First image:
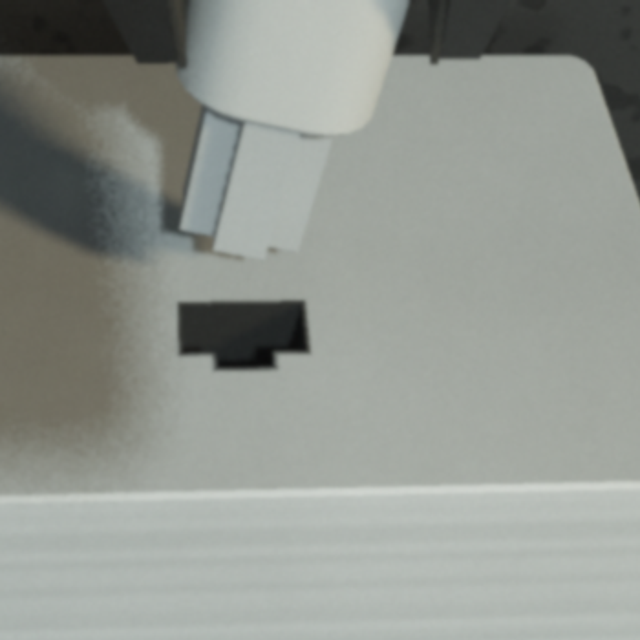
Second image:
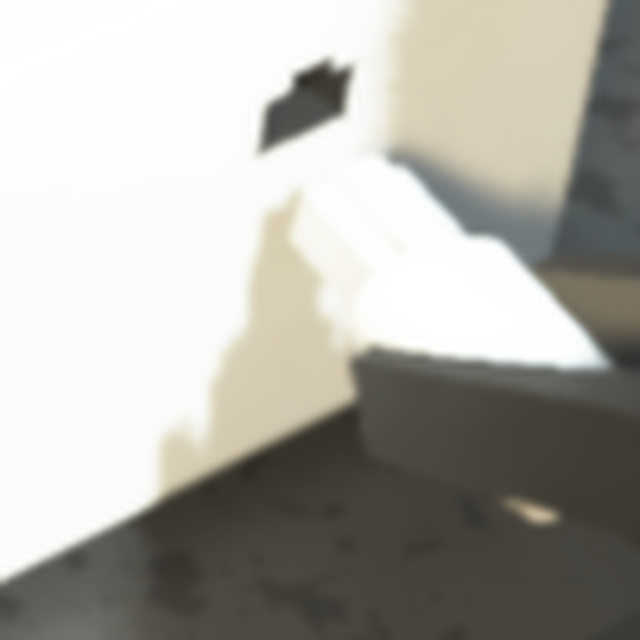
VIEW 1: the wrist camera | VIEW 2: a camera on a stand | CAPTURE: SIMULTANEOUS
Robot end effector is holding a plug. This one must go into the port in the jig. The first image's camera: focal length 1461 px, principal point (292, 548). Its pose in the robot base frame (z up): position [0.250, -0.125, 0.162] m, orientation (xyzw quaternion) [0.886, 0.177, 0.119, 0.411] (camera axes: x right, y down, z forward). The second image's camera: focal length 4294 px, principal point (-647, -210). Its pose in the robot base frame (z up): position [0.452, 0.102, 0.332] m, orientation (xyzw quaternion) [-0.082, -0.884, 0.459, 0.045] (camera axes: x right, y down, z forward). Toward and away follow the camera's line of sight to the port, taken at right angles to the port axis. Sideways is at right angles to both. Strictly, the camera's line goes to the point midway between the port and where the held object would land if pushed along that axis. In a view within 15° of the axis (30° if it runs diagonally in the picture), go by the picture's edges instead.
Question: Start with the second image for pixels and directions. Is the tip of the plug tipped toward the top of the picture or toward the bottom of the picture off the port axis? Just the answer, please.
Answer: Up
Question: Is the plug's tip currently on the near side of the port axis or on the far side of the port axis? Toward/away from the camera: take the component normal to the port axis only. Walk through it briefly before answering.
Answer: The second image: tip at (345, 202), port at (305, 108)
The first image: tip at (239, 221), port at (243, 327)
Let g be the gap along the axis, d the offset away from the second image's camera, and s the offset downward in the second image
s ≈ 5.0 mm
In the second image it looks 8.9 mm out along the axis: 0.86 g + 0.52 d = 8.9
In the first image it looks -0.5 mm across the axis (right is positive): -0.73 d + 0.69 s = -0.5
Solving: g = 7.1 mm, d = 5.4 mm
Answer: Far side
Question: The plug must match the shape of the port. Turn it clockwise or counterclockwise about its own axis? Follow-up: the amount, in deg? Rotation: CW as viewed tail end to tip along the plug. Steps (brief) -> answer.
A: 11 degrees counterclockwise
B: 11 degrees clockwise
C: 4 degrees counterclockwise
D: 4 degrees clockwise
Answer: Across its tip, its midline runs from (296, 212) to (393, 191)
Matched to the port, that would run from (296, 215) to (394, 189)
So it's rolled about 4° clockwise
Answer: C
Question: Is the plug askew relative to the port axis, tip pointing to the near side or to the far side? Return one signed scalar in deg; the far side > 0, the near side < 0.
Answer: 8
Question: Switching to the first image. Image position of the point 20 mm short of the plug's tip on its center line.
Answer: (287, 40)
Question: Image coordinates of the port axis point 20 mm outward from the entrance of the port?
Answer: (246, 156)
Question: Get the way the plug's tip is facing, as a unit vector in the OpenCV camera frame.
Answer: [-0.24, 0.63, 0.74]
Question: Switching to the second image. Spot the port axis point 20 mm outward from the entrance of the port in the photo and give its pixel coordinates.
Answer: (445, 217)
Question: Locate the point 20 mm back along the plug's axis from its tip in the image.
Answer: (455, 327)
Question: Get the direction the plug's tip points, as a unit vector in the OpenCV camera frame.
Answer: [-0.36, -0.54, 0.76]
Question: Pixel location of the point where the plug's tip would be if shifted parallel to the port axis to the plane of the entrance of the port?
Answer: (296, 163)
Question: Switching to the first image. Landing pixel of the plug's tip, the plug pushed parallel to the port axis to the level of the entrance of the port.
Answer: (238, 279)
